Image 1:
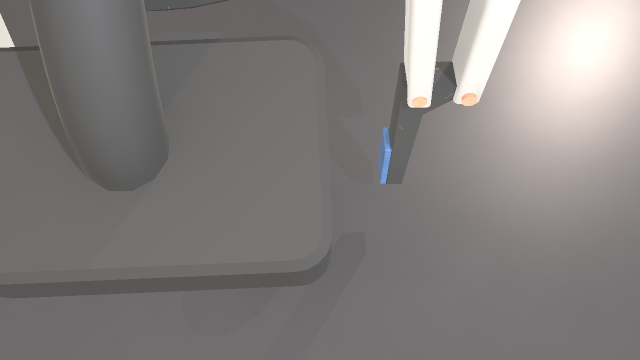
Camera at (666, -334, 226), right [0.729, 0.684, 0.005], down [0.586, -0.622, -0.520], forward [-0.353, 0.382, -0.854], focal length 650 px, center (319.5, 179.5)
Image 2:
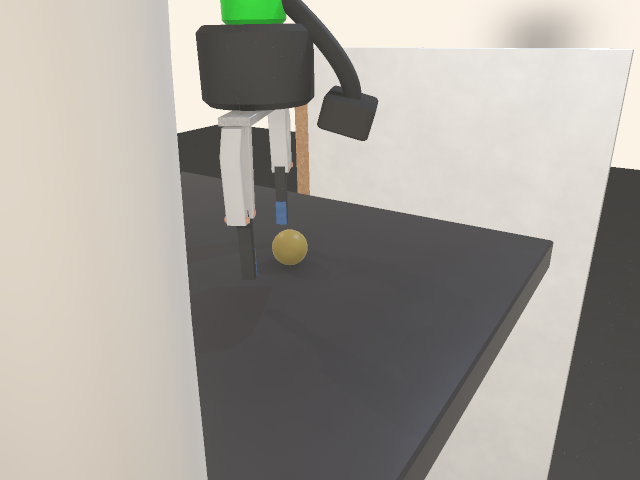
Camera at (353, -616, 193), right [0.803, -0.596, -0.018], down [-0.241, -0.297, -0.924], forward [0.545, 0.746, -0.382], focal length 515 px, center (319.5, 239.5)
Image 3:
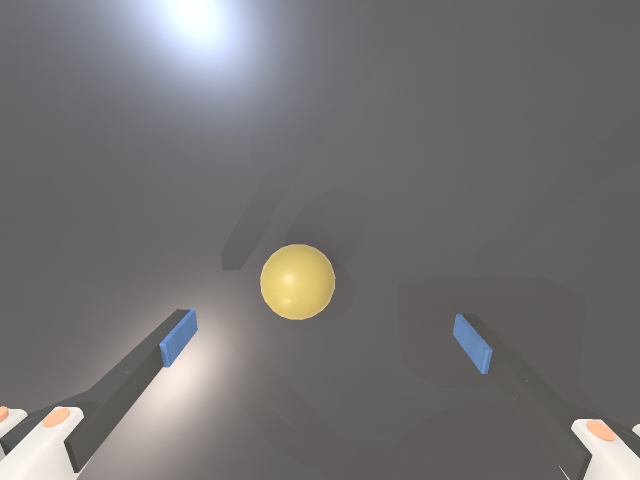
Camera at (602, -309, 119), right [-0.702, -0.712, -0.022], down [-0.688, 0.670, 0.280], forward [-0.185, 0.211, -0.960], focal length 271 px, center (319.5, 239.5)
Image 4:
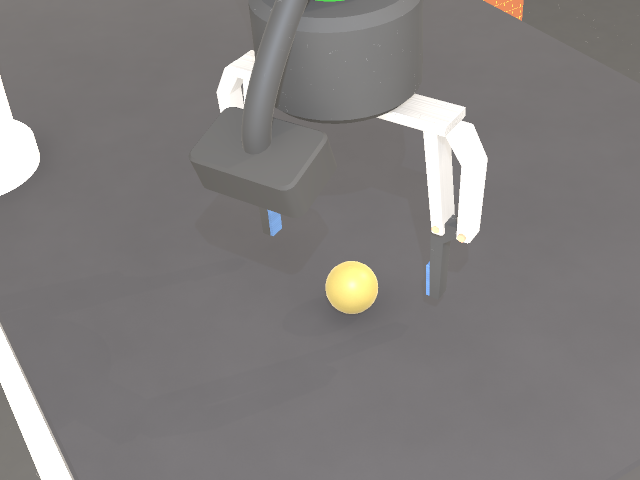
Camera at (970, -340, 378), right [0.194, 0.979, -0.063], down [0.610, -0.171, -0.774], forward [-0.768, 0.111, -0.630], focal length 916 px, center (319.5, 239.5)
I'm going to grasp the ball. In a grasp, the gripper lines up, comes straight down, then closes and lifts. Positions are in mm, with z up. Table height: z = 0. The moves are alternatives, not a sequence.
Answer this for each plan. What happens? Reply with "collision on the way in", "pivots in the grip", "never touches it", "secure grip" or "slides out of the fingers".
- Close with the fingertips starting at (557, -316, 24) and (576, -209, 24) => slides out of the fingers
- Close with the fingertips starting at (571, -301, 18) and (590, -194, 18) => secure grip
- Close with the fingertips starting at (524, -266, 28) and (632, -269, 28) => slides out of the fingers
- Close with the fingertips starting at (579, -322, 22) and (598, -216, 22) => slides out of the fingers
